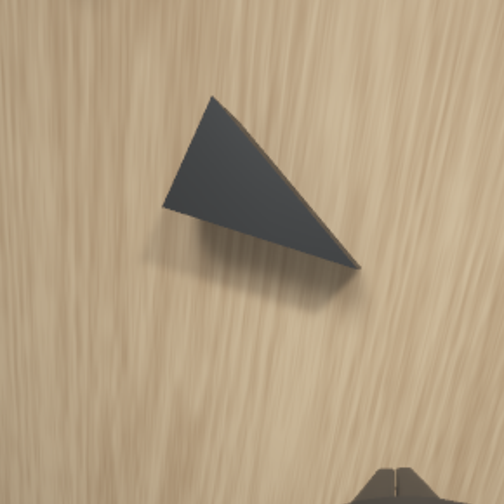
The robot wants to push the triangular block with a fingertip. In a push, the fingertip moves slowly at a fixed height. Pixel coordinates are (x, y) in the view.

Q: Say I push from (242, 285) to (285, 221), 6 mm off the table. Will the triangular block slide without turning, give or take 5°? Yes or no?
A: No
